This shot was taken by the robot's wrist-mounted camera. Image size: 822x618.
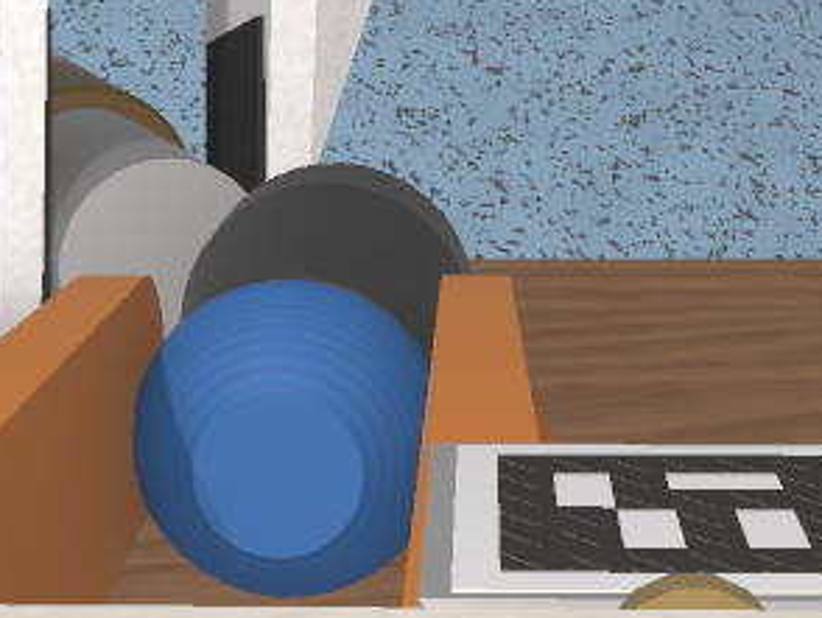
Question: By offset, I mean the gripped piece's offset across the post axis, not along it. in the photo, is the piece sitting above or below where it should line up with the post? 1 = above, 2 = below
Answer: 2
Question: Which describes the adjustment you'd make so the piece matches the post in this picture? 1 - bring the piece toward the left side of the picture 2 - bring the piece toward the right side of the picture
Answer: 1
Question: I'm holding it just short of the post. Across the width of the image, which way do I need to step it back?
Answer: To the left.
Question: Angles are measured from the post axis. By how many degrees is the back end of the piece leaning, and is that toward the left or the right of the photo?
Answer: 20.6°, toward the left.
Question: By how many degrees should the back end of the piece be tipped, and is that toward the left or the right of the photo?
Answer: 20.6°, toward the right.
